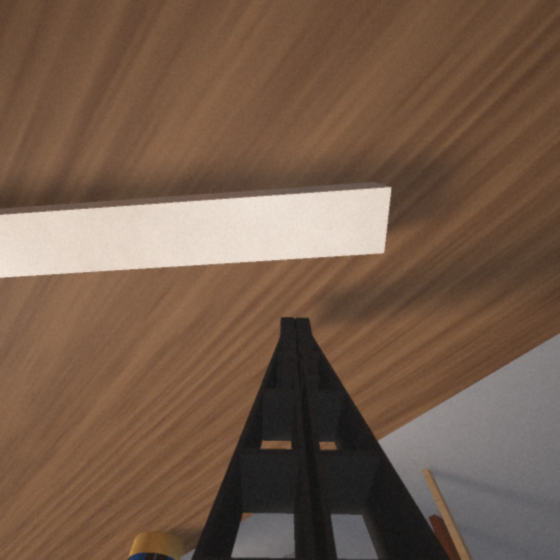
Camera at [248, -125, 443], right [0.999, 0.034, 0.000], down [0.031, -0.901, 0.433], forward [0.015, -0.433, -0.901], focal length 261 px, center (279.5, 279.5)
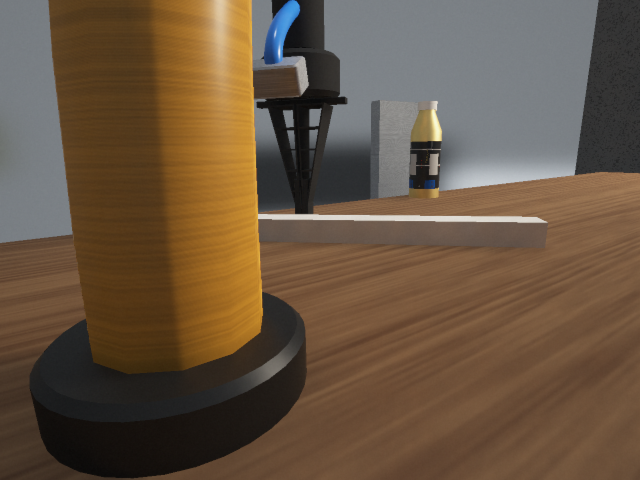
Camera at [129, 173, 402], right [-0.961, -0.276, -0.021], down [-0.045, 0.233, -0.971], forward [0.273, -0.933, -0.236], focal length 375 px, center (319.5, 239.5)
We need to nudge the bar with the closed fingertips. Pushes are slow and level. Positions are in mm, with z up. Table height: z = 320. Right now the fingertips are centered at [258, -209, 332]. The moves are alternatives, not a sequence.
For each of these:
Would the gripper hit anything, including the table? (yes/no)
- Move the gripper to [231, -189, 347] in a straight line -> no
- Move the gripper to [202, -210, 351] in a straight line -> no
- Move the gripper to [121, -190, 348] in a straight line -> no
